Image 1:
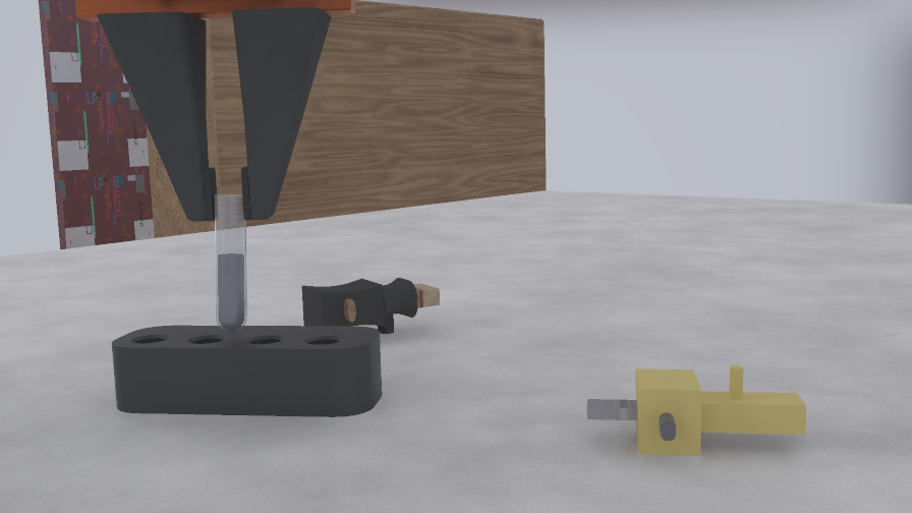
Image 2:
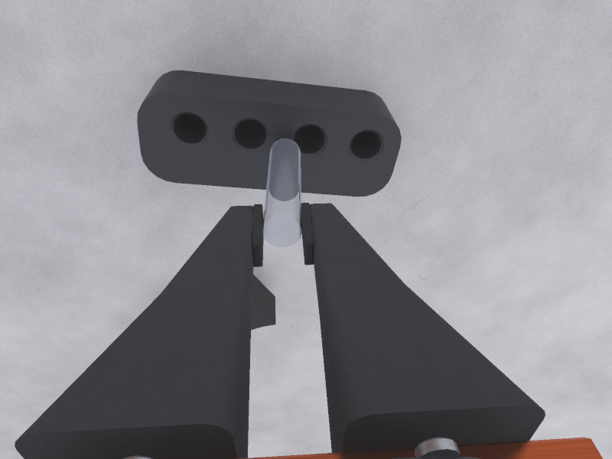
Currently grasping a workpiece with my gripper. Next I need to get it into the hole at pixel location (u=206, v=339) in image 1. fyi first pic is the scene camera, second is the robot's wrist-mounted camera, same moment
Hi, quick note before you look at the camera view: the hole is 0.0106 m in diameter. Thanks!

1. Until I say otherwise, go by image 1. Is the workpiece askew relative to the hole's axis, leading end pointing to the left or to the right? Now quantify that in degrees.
3° left

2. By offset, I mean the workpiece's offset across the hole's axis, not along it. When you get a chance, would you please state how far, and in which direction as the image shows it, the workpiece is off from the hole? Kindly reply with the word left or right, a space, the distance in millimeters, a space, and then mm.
right 8 mm
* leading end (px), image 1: (231, 332)
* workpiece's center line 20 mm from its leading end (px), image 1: (231, 272)
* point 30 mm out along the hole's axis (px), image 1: (200, 249)
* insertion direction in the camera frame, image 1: [0.03, 0.99, 0.14]
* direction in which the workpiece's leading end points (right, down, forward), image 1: [-0.02, 0.99, 0.13]
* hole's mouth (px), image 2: (309, 141)
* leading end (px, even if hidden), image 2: (285, 146)
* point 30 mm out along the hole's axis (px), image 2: (316, 188)
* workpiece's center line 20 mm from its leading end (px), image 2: (284, 178)
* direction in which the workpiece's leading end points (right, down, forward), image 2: [-0.02, -0.62, 0.78]
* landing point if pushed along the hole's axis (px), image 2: (285, 144)
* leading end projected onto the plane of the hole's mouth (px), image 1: (232, 338)
